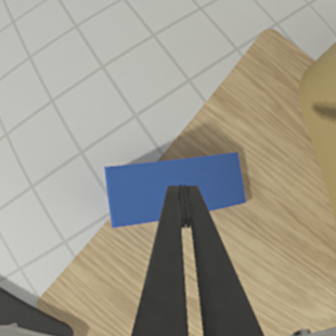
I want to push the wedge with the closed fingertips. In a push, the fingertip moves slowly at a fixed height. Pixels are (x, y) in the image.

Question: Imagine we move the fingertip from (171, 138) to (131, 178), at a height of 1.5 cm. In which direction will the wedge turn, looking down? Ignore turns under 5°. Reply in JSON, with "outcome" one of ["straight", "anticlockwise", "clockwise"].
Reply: {"outcome": "anticlockwise"}
